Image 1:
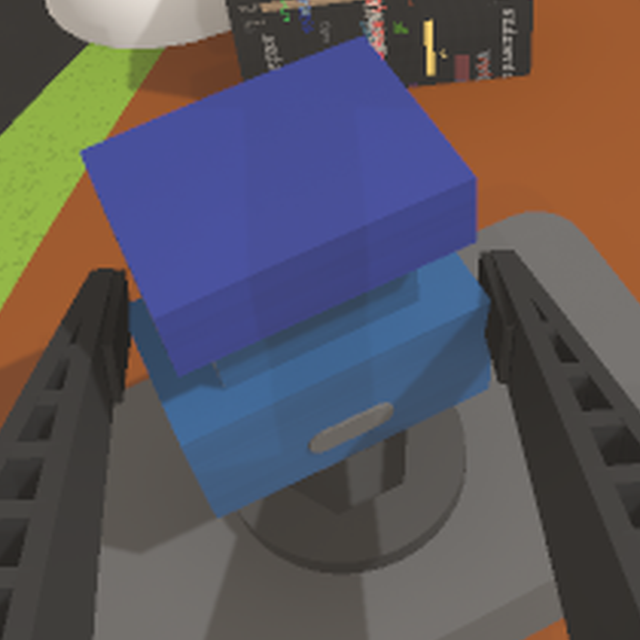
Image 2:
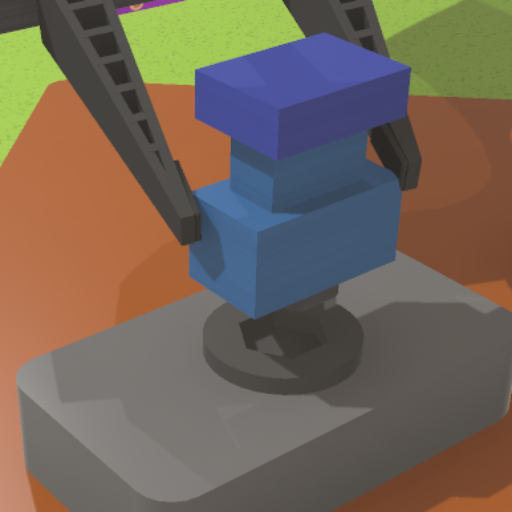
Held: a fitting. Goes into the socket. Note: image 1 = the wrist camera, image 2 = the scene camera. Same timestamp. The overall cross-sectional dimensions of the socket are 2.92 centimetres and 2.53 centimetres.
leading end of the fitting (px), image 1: (324, 408)
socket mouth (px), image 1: (343, 449)
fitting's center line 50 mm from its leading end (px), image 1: (286, 245)
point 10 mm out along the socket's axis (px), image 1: (338, 425)
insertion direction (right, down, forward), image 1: [0.06, 0.56, 0.83]
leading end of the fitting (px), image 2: (292, 288)
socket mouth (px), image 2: (283, 332)
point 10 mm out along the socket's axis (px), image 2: (284, 304)
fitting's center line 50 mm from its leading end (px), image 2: (300, 133)
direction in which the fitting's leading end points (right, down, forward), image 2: [0.01, 0.82, 0.58]
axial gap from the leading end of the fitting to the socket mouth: 16.0 mm
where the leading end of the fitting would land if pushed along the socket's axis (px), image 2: (289, 332)
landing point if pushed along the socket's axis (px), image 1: (334, 447)
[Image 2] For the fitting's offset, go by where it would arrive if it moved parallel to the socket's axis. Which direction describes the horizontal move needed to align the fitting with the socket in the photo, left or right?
Left
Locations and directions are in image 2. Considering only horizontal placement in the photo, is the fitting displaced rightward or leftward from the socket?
It's displaced rightward.
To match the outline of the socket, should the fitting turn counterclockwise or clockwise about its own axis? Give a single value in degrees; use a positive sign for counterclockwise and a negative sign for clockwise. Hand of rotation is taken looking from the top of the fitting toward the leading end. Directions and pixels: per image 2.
0
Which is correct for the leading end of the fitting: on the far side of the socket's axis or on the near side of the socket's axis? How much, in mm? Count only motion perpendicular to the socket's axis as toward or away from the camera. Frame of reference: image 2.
near side, 0.1 mm
